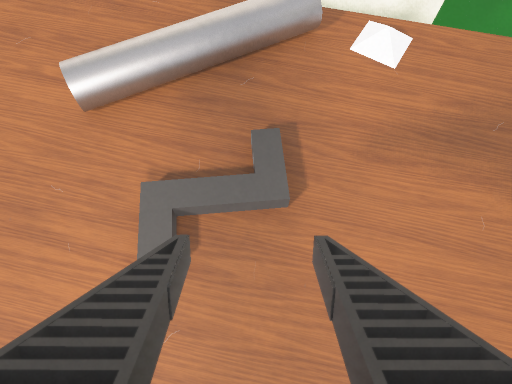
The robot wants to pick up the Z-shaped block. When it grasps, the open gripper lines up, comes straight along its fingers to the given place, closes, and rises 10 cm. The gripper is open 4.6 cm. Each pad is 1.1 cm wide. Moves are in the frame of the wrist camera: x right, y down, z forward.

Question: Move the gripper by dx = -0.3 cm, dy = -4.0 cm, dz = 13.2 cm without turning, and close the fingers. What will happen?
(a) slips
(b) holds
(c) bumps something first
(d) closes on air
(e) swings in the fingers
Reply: c

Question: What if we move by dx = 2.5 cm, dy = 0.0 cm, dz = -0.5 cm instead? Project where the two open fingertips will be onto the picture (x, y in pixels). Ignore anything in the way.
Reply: (255, 250) and (383, 251)

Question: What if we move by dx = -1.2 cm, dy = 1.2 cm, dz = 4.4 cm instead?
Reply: (183, 259) and (275, 259)
